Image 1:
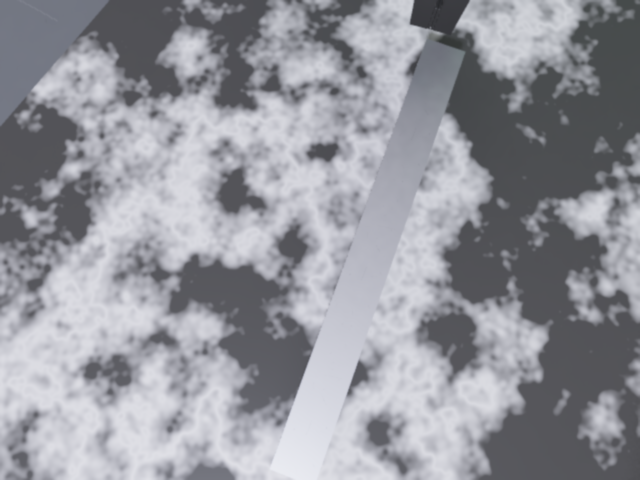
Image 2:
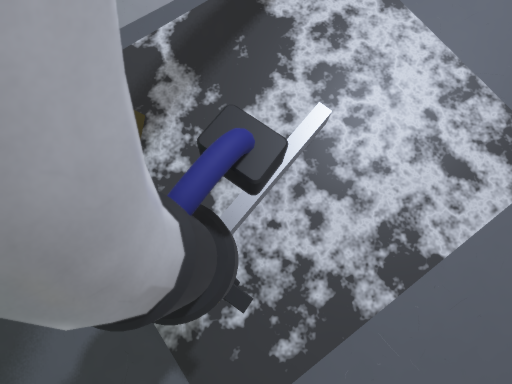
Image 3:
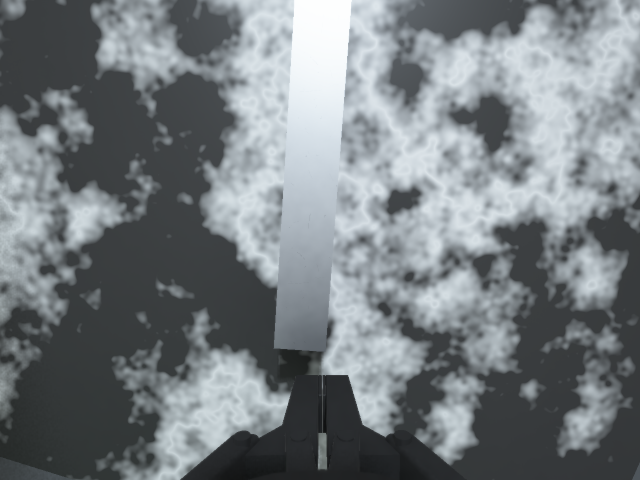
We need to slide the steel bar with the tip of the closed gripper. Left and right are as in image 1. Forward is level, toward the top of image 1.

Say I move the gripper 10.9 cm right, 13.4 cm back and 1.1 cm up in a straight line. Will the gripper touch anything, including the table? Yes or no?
Yes
